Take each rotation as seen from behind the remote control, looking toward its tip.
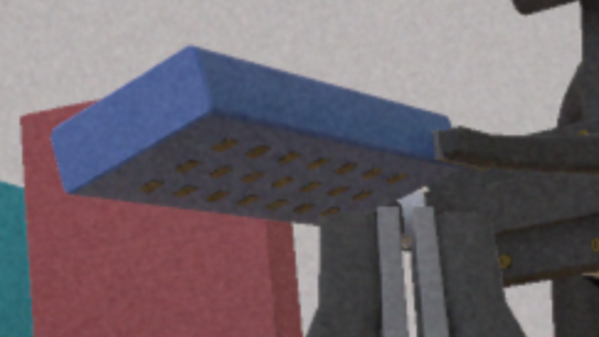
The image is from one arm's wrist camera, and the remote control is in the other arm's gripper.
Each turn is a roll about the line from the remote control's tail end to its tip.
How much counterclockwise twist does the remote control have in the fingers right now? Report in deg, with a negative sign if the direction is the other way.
-13

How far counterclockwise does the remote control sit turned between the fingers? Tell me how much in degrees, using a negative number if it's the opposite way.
-13

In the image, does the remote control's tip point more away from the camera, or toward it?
Toward
